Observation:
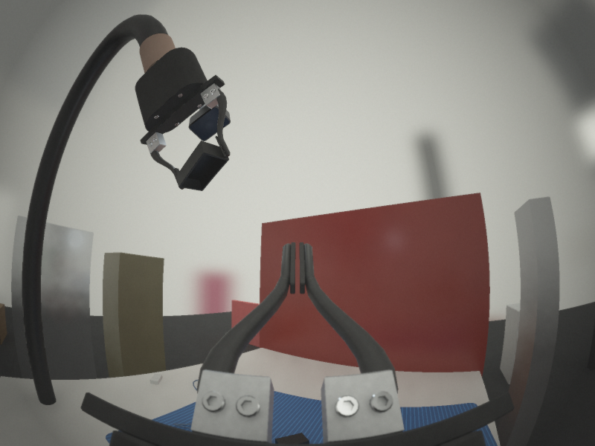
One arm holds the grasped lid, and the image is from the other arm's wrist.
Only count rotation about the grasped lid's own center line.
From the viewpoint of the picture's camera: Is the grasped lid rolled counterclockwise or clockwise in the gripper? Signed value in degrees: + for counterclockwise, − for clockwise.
17

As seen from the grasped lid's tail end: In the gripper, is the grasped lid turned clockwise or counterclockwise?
Clockwise

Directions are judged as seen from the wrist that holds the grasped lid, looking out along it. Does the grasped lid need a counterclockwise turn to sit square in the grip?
Yes
